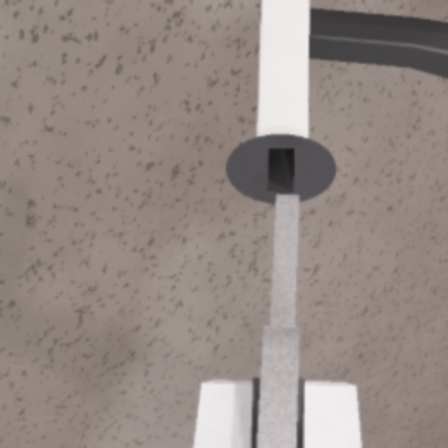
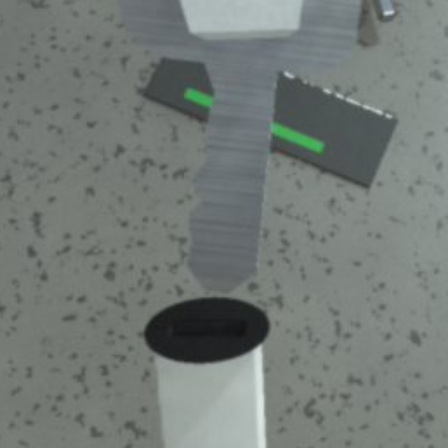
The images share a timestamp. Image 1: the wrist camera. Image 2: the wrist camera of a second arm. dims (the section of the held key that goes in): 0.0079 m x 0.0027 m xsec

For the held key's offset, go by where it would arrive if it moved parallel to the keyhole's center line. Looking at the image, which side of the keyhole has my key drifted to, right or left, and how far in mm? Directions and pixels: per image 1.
Right, 0.9 mm

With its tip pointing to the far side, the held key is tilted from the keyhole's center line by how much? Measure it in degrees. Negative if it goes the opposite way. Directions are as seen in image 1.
7.1

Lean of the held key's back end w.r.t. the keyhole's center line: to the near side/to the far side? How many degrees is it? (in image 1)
near side, 7.1°

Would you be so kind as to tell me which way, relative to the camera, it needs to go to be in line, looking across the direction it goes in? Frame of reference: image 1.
Away from the camera

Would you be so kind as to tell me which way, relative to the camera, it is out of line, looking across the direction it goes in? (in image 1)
Toward the camera
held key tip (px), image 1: (287, 201)
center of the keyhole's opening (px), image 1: (281, 170)
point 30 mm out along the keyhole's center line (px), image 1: (275, 384)
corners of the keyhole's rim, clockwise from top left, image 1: (267, 147), (295, 148), (293, 191), (267, 191)
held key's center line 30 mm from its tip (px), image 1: (279, 407)
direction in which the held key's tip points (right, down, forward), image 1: [0.05, -0.88, 0.48]
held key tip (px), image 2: (218, 286)
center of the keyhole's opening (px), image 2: (207, 328)
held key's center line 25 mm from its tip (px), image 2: (236, 61)
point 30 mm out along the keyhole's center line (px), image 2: (189, 66)
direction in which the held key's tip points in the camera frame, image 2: [-0.12, 0.91, 0.40]
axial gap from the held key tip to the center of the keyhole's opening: 5.8 mm
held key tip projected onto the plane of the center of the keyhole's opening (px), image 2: (221, 333)
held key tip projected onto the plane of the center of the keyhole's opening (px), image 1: (288, 162)

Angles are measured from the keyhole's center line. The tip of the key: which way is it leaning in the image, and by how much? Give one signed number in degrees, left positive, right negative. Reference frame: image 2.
7.2°

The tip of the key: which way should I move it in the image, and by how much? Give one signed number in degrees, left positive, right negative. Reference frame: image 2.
-7.2°

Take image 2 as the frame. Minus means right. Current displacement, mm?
-1.5 mm

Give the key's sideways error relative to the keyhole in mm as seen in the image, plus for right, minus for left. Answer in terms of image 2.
+1.5 mm
